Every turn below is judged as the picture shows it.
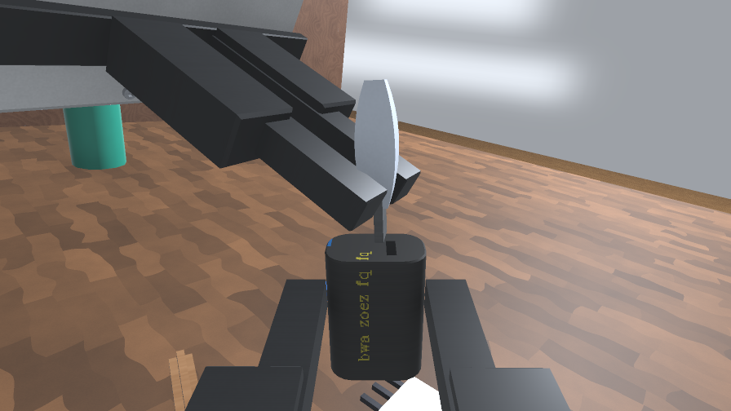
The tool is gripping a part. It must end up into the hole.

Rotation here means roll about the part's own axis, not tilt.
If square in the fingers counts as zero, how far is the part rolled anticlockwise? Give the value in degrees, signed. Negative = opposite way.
20
